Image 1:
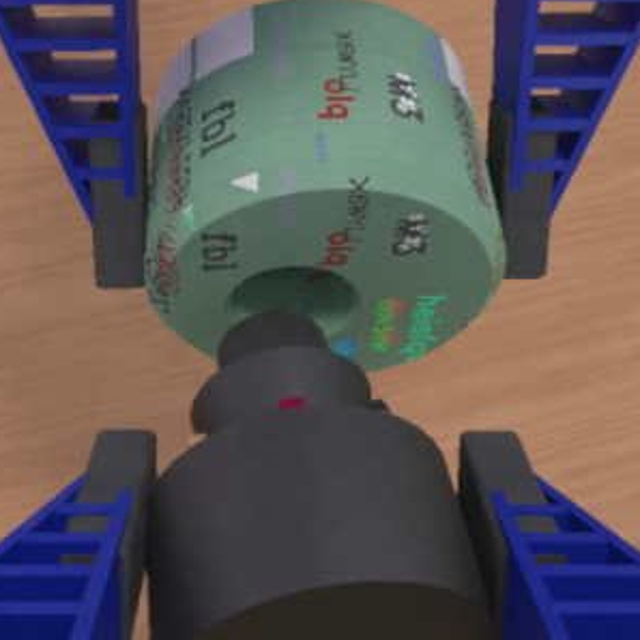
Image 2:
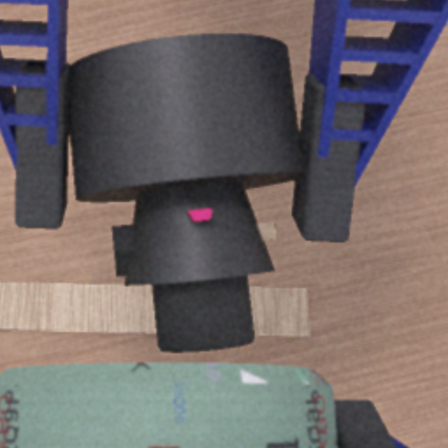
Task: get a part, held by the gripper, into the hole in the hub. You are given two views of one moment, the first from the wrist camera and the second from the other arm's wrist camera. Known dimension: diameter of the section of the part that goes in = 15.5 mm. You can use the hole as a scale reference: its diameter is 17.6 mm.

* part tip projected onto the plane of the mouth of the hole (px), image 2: [207, 373]
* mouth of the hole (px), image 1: [292, 306]
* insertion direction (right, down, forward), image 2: [0.00, 0.95, -0.31]
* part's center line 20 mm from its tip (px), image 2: [192, 219]
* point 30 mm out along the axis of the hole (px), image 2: [185, 182]
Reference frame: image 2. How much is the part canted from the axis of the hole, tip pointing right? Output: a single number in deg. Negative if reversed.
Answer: 5
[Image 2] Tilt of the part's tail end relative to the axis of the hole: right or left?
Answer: left
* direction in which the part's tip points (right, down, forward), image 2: [0.10, 0.98, -0.15]
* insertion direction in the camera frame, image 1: [-0.05, -0.73, 0.69]
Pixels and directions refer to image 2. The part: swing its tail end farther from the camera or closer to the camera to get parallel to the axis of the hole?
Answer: farther
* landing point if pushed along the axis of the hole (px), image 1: [270, 321]
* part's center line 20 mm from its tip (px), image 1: [292, 468]
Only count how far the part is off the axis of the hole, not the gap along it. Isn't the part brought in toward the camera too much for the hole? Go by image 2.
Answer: No
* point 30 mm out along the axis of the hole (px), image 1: [304, 516]
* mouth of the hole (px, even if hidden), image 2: [188, 372]
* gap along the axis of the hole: 4 mm
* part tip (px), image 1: [271, 347]
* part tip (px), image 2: [206, 345]
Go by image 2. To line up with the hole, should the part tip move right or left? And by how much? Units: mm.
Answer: 3 mm left
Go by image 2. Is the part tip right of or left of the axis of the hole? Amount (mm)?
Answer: 3 mm right
